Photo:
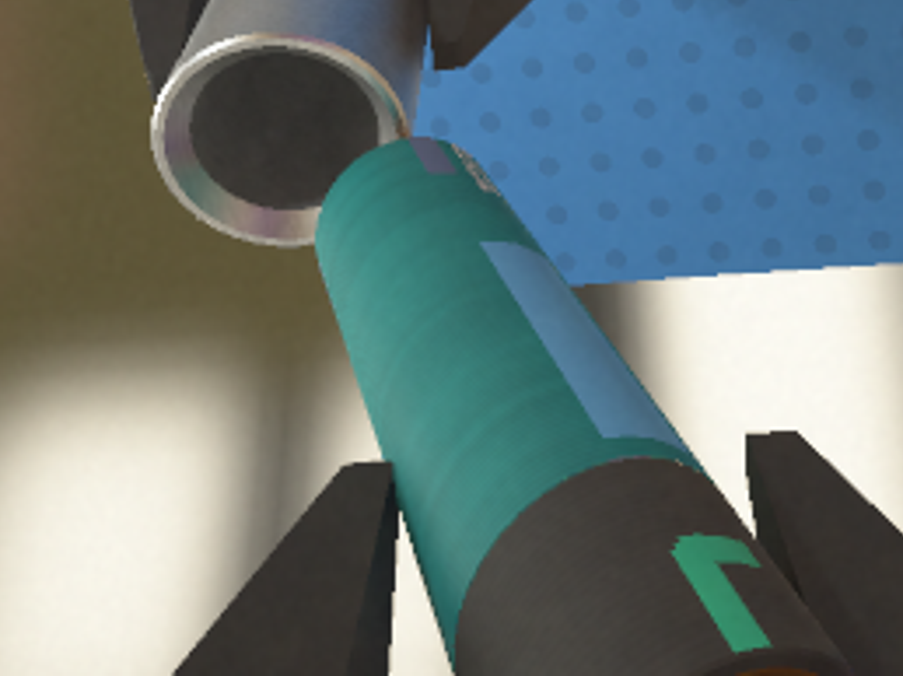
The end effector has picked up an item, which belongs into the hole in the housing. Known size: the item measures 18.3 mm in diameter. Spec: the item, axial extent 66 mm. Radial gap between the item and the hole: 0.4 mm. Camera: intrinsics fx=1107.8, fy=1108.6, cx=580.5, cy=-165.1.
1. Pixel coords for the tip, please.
(407, 223)

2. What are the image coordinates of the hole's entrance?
(281, 146)

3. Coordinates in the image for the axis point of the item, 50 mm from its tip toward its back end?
(600, 597)

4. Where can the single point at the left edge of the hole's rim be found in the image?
(184, 128)

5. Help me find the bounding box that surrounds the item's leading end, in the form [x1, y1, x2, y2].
[314, 136, 493, 310]

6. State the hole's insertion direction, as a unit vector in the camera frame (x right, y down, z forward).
[-0.05, -0.35, 0.93]

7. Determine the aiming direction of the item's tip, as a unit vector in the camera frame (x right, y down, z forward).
[-0.37, -0.12, 0.92]

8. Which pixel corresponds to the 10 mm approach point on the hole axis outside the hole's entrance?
(260, 212)

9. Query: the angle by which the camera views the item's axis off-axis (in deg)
29°

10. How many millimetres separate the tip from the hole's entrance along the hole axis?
3 mm

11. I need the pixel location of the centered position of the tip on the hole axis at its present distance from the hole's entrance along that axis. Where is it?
(274, 167)

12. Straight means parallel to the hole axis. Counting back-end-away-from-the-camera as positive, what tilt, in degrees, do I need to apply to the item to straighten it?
17 degrees

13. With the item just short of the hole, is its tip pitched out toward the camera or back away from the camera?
Back away from the camera

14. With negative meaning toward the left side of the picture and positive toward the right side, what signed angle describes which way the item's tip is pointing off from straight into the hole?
-15°

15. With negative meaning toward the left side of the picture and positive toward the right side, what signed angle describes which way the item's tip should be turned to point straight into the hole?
+15°

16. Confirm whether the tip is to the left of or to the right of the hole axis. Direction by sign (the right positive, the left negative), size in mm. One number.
+14

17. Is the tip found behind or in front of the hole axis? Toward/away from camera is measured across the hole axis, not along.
behind
